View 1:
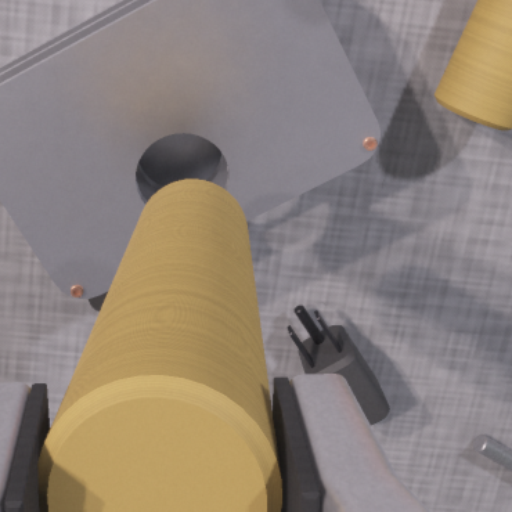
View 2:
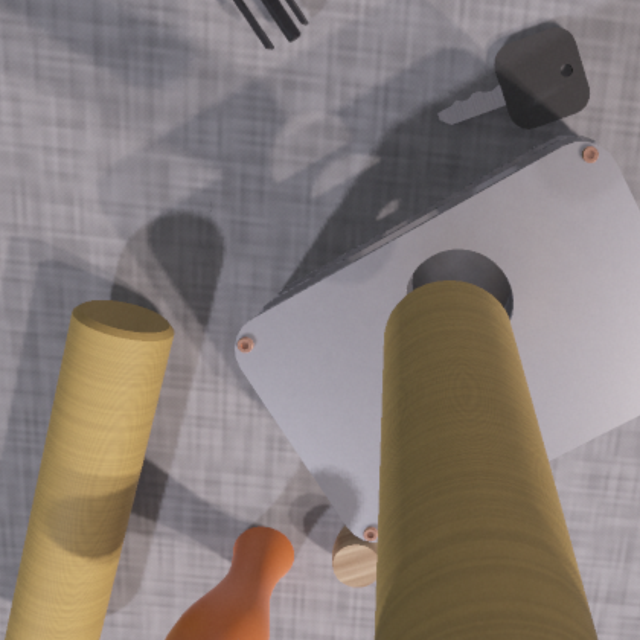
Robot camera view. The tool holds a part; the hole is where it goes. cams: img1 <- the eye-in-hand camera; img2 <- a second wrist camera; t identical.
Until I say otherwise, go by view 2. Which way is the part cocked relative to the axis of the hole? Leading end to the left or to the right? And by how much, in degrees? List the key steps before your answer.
Leading end at [448, 337]
50 mm back along its center line: [461, 444]
If it were straight, that would be at [438, 404]
The difference has a component of 22.0 px to the right
At about 5.14 px/mm, that's 22.0 / 5.14 = 4.3 mm
Its tail end leans asin(4.3 / 50) = 5° that way, so its leading end points to the left
Answer: Left, 5°
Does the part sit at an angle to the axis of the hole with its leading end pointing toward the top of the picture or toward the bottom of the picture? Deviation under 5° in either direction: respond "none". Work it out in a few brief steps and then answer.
Leading end at [448, 337]
50 mm back along its center line: [461, 444]
If it were straight, that would be at [438, 404]
The difference has a component of 41.8 px toward the bottom of the picture
At about 4.81 px/mm, that's 41.8 / 4.81 = 8.7 mm
Its tail end leans asin(8.7 / 50) = 10° that way, so its leading end points toward the top of the picture
Answer: Up
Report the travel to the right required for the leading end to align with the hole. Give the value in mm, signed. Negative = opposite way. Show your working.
Leading end at [448, 337], hole at [459, 303]
Gap along the axis ≈ 41.2 mm
Pushed straight in, it lands at [454, 301]
Its miss has a component of 5.1 px to the left
Scale that way ≈ 3.44 px/mm
Offset = 5.1 / 3.44 = 1.5 mm
Answer: +1.5
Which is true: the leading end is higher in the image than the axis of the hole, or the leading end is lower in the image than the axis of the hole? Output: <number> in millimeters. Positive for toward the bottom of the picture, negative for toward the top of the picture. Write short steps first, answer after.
Leading end at [448, 337], hole at [459, 303]
Gap along the axis ≈ 41.2 mm
Pushed straight in, it lands at [454, 301]
Its miss has a component of 2.7 px toward the top of the picture
Scale that way ≈ 3.37 px/mm
Offset = 2.7 / 3.37 = 0.8 mm
Answer: -0.8
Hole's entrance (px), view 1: [182, 178]
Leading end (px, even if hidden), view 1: [193, 231]
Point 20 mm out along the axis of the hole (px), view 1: [184, 200]
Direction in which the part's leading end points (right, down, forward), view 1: [0.06, -0.13, 0.99]
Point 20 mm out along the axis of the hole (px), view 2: [457, 320]
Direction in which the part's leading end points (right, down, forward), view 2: [-0.11, -0.47, 0.87]
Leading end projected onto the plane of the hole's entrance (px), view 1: [186, 180]
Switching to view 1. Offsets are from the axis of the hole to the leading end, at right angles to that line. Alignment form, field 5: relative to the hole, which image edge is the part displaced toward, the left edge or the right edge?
Right edge
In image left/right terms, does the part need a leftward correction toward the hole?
Yes
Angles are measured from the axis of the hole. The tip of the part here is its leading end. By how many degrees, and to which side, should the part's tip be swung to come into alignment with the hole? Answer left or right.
4 degrees, left
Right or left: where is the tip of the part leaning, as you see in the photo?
right
